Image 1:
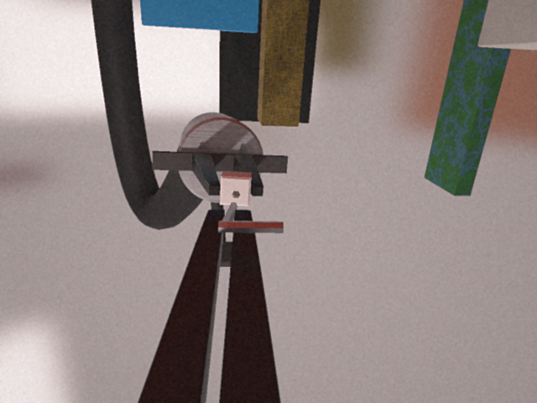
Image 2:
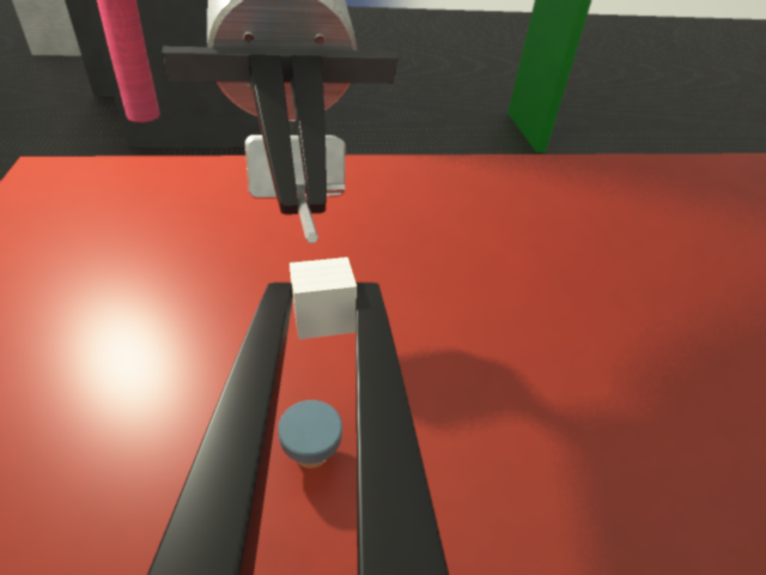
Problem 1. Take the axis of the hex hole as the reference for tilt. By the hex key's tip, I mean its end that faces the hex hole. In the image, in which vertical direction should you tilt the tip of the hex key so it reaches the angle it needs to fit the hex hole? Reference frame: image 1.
Up
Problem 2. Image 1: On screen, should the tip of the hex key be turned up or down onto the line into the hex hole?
up
